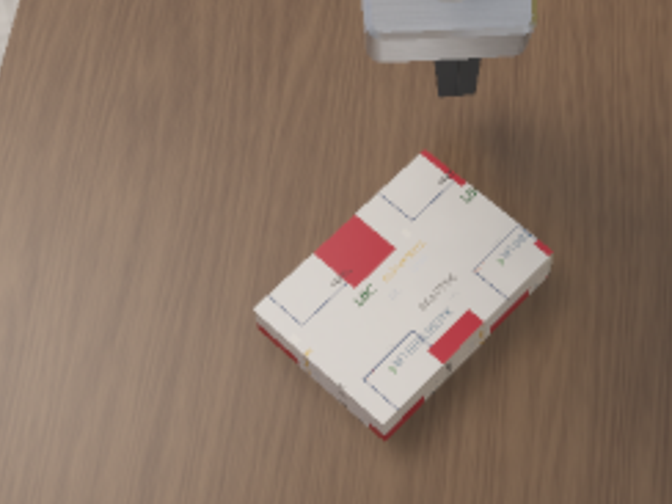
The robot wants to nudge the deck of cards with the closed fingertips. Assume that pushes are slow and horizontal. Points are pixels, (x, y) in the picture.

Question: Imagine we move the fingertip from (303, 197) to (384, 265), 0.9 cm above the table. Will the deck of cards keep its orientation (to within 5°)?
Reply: Yes.
